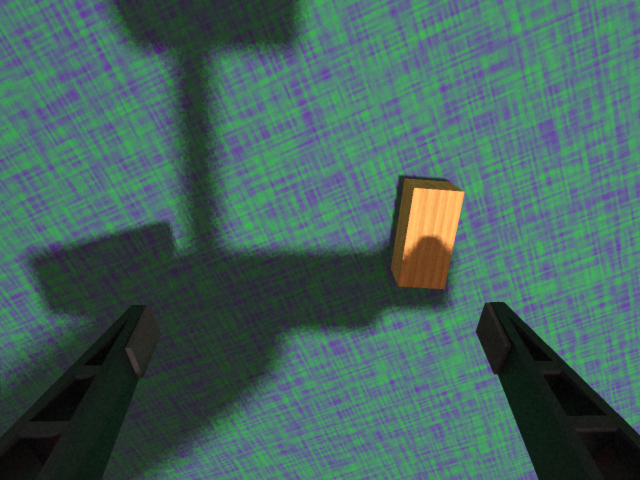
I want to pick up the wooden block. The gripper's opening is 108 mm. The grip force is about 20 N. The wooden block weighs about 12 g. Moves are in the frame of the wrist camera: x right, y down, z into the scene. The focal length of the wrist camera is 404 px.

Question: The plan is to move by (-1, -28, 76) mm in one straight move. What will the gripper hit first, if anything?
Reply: The wooden block
